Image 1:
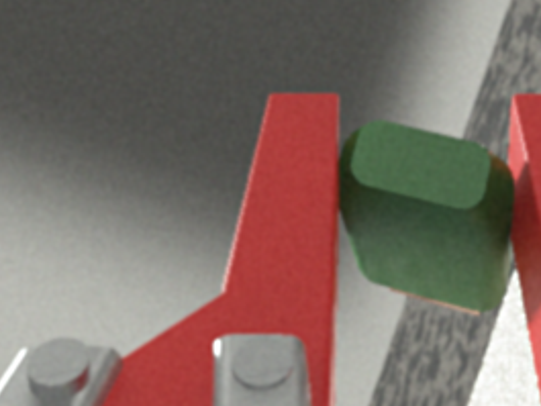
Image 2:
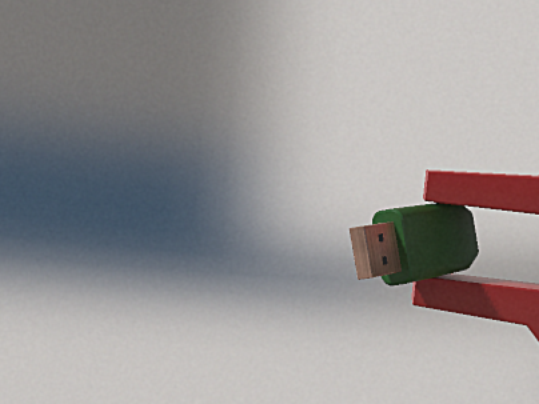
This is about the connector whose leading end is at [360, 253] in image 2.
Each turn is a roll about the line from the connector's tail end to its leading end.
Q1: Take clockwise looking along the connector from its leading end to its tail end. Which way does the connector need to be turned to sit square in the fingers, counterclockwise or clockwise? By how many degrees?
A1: clockwise, 15.7°

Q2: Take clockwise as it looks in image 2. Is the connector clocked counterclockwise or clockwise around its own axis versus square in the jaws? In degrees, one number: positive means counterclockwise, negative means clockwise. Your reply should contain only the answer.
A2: 15.7

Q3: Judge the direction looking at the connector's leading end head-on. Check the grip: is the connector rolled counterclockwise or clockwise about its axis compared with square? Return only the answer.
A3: counterclockwise
